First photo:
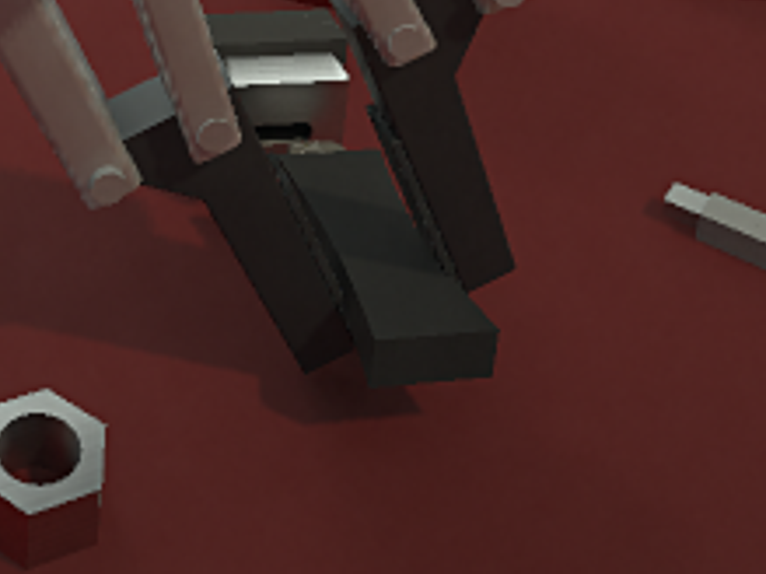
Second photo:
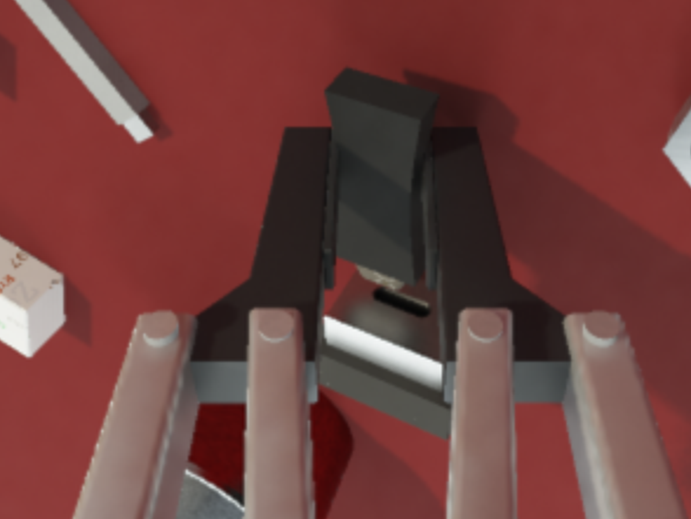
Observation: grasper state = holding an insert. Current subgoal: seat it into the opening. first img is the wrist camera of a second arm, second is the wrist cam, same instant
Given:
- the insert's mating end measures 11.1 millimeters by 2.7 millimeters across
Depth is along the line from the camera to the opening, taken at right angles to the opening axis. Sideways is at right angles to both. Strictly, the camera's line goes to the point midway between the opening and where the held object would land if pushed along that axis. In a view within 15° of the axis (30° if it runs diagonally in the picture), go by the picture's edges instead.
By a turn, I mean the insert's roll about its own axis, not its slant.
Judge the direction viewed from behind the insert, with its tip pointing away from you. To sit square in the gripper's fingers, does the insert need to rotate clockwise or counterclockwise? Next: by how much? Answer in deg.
counterclockwise, 26 degrees

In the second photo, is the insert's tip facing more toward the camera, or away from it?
away

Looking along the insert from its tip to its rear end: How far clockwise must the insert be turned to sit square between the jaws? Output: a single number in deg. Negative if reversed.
26
